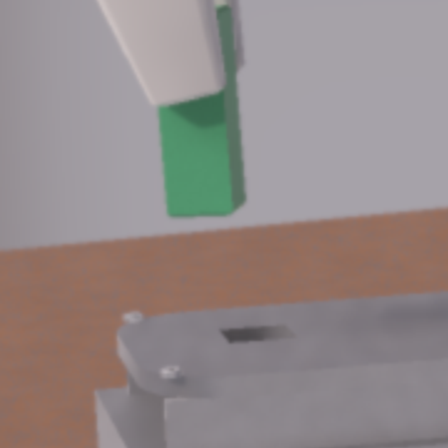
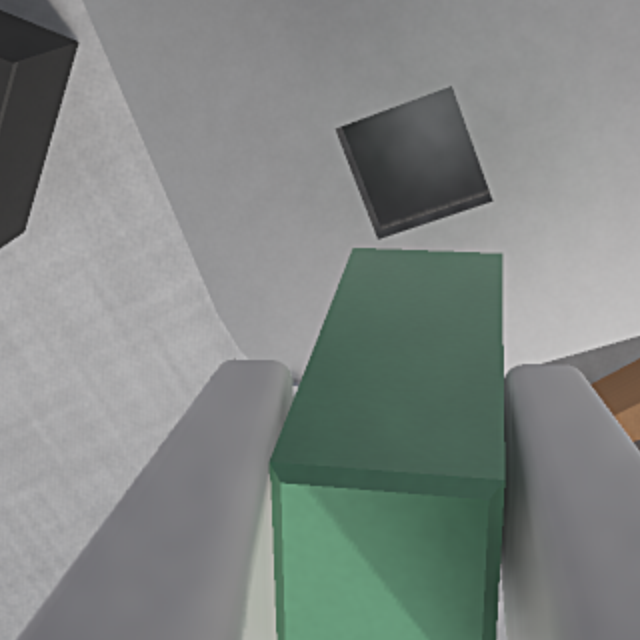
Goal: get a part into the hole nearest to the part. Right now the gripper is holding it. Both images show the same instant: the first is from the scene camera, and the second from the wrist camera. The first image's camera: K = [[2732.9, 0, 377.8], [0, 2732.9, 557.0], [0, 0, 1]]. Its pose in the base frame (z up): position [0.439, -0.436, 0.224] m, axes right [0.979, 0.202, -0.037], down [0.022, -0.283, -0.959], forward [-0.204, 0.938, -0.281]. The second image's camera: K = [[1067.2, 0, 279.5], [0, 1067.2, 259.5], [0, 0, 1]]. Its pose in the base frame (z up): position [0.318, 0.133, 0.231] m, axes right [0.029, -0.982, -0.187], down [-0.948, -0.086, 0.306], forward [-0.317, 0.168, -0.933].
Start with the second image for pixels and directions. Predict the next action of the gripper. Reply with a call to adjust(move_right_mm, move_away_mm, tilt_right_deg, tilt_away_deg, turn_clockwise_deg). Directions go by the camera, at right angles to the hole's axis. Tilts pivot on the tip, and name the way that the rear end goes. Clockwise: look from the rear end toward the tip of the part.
adjust(-5.0, -8.3, 0, -2, -21)
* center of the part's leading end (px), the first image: (207, 212)
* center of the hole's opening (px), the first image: (257, 333)
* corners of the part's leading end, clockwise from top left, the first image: (172, 218), (185, 208), (241, 206), (230, 215)
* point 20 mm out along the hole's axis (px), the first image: (253, 244)
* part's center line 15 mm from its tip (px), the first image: (201, 143)
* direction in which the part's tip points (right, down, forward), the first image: [0.06, 0.96, 0.27]
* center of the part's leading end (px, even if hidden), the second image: (425, 315)
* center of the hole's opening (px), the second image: (413, 165)
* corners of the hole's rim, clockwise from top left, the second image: (334, 128), (451, 85), (493, 201), (377, 239)
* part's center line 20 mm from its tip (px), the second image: (410, 406)
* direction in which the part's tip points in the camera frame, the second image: [0.19, -0.33, 0.92]
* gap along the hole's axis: 27.7 mm
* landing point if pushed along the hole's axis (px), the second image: (438, 237)
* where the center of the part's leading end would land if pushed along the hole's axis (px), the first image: (214, 337)
